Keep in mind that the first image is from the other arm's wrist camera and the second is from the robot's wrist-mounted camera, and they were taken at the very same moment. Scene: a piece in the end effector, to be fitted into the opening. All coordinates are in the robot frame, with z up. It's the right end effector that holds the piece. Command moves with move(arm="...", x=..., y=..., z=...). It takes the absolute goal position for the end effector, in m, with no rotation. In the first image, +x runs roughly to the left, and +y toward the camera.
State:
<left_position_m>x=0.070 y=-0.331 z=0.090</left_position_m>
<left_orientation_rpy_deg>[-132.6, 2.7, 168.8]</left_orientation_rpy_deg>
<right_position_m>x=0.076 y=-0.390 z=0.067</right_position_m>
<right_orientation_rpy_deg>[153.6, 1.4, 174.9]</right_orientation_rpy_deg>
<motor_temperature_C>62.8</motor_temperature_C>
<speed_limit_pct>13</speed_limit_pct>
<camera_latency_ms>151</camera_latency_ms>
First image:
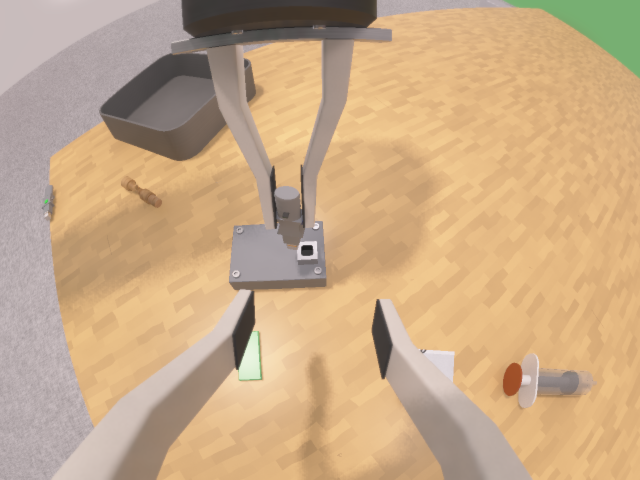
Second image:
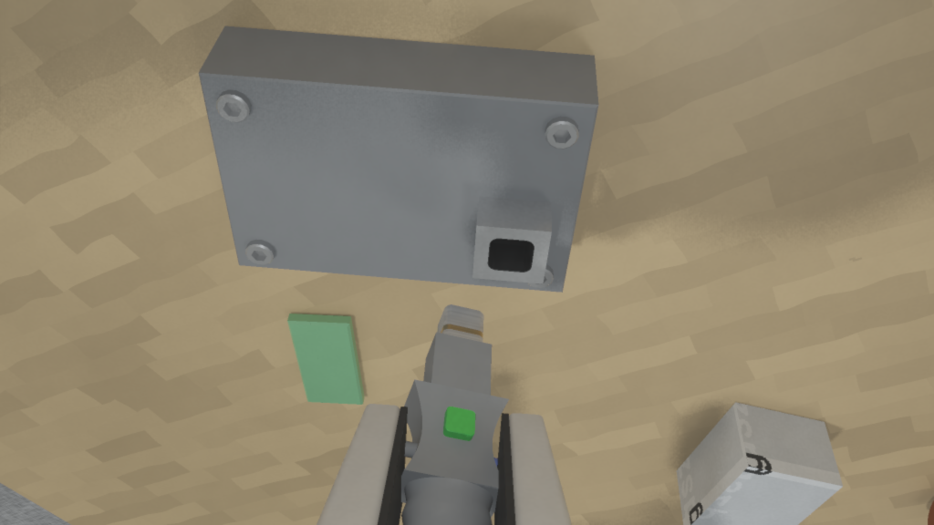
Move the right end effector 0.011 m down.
move(arm="right", x=0.076, y=-0.390, z=0.056)
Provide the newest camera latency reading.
151 ms
